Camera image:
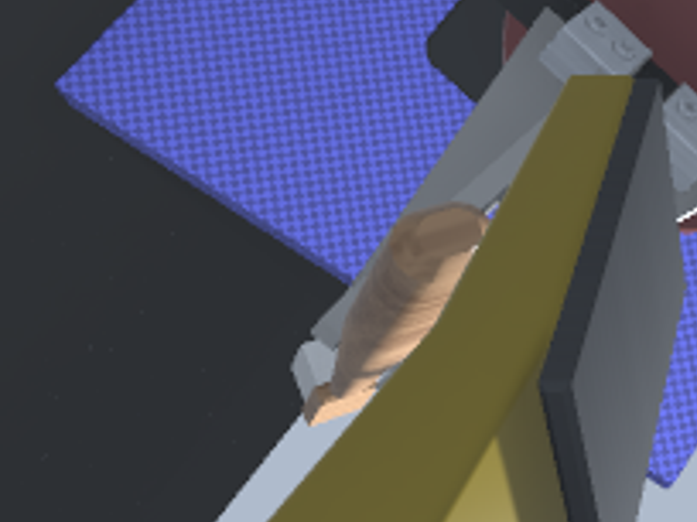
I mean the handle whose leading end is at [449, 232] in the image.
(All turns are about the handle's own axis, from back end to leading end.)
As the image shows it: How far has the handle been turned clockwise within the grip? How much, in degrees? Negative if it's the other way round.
27

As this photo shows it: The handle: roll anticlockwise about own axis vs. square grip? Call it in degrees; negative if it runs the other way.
-27

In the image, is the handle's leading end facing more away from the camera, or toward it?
Toward

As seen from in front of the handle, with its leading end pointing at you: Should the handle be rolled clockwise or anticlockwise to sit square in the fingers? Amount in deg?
27° anticlockwise
